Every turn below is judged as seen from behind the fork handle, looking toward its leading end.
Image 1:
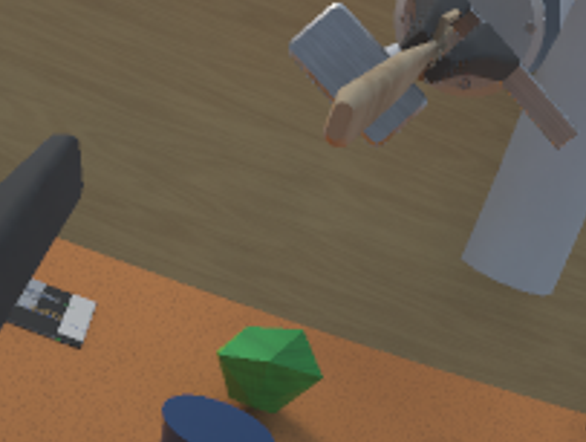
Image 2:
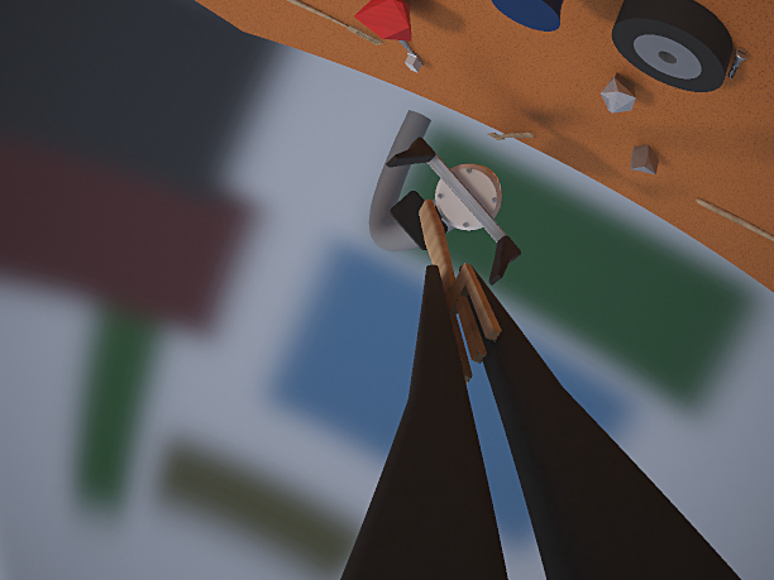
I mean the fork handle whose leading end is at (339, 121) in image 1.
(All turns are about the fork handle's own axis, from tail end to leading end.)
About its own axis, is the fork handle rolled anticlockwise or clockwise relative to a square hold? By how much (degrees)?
clockwise, 27°
